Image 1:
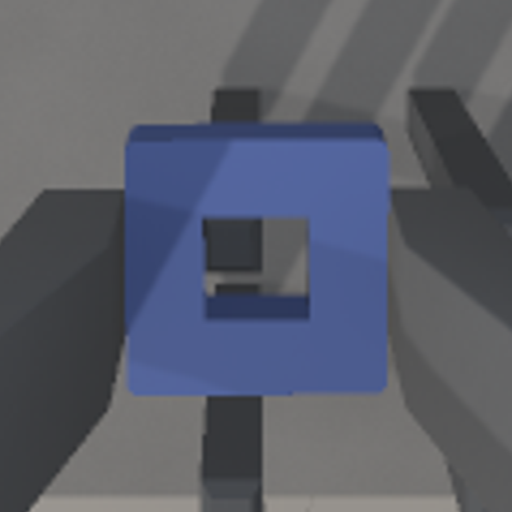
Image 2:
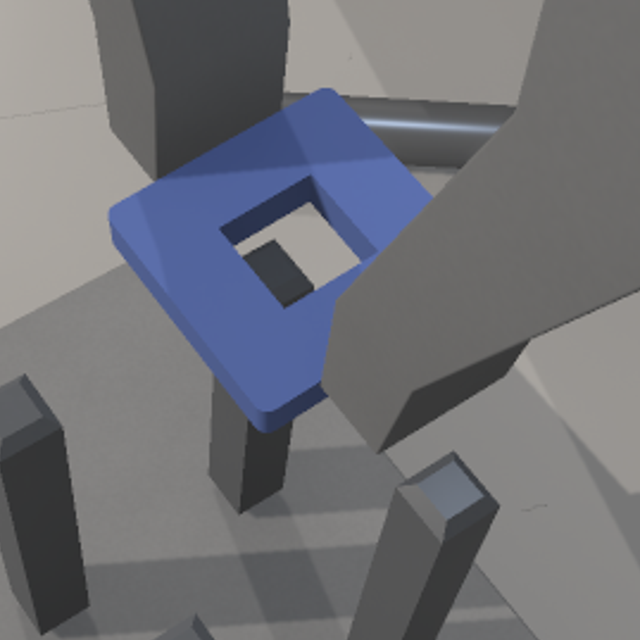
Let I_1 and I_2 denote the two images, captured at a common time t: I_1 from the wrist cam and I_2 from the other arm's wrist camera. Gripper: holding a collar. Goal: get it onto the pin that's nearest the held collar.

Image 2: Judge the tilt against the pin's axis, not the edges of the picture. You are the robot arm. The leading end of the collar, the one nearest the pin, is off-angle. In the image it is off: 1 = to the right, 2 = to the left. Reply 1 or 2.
1
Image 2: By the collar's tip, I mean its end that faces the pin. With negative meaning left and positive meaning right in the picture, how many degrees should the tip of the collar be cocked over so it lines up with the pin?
-3°
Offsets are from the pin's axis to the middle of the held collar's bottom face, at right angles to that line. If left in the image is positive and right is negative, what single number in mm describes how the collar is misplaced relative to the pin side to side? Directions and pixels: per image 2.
-3 mm
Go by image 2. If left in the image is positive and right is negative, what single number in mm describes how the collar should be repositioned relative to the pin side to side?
+3 mm
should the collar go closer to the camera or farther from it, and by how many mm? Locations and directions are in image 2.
farther from the camera, 1 mm
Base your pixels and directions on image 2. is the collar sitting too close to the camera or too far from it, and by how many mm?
too close to the camera, 1 mm
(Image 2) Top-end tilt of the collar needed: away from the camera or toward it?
The top end needs tilting 3° away from the camera.
